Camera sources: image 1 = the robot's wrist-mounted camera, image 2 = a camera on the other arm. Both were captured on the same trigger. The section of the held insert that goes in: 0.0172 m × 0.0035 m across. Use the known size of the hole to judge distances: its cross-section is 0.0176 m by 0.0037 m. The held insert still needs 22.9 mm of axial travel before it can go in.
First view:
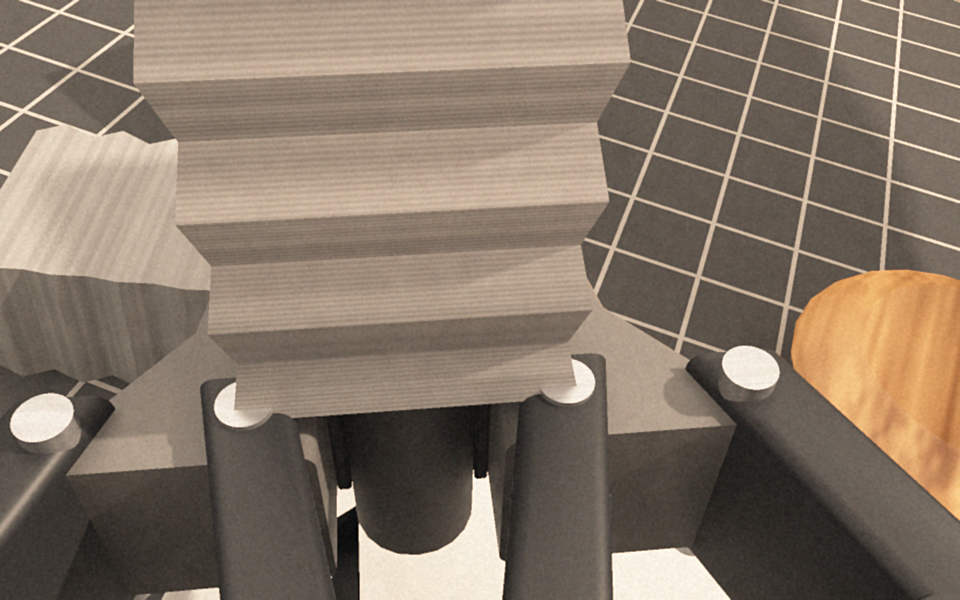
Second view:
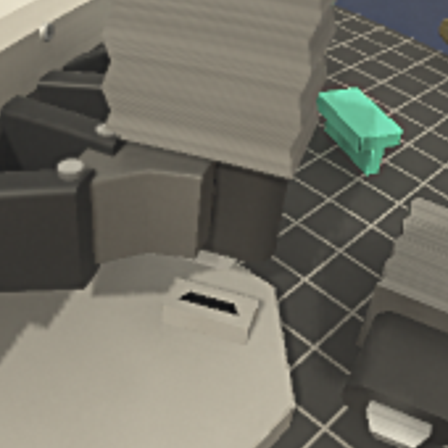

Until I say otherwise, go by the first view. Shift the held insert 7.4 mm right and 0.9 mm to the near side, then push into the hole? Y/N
No. That move goes the wrong way. Swing the held insert's back end 6° right, pivoting on its tip. Move the held insert 7.4 mm left and 0.9 mm to the near side. Then guide it straight in.
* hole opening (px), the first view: (345, 560)
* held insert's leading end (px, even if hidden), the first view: (412, 464)
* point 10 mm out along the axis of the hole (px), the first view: (347, 523)
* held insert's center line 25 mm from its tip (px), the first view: (403, 324)
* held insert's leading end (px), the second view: (203, 261)
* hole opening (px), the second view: (209, 302)
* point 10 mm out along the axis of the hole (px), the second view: (211, 276)
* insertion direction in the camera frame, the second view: [-0.07, 0.64, 0.77]
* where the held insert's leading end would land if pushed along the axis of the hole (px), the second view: (201, 322)
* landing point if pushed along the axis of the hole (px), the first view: (400, 558)
